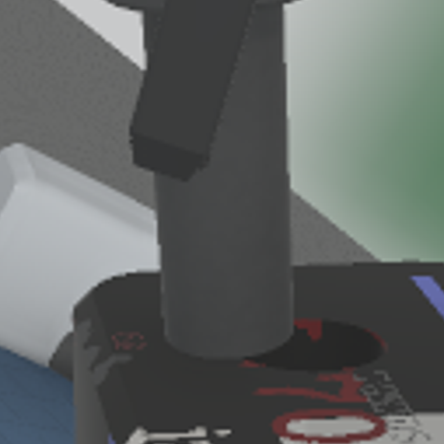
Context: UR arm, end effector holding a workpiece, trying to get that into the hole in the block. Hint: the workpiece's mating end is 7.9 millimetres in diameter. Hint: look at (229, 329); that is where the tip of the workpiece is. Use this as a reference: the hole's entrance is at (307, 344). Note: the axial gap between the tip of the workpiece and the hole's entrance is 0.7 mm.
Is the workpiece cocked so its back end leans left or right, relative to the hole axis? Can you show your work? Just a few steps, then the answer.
Tip at (229, 329)
10 mm back along its center line: (221, 172)
If it were straight, that would be at (232, 166)
The difference has a component of 10.3 px left
At about 17.08 px/mm, that's 10.3 / 17.08 = 0.6 mm
Its back end leans asin(0.6 / 10) = 3° that way, so its tip points right
Answer: left
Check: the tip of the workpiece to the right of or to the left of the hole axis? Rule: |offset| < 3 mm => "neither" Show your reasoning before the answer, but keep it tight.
Tip at (229, 329), hole at (307, 344)
Gap along the axis ≈ 0.7 mm
Pushed straight in, it lands at (229, 341)
Its miss has a component of 78.7 px left
Scale that way ≈ 16.34 px/mm
Offset = 78.7 / 16.34 = 4.8 mm
Answer: left
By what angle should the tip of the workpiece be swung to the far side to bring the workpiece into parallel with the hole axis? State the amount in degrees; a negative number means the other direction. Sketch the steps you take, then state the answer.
Tip at (229, 329)
10 mm back along its center line: (221, 172)
If it were straight, that would be at (232, 166)
The difference has a component of 5.4 px to the near side
At about 4.42 px/mm, that's 5.4 / 4.42 = 1.2 mm
Its back end leans asin(1.2 / 10) = 7° that way, so its tip points to the far side
Answer: -7
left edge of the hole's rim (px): (229, 342)
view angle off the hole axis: 71°
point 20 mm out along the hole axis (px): (320, 5)
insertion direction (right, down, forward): [-0.02, 0.88, 0.48]
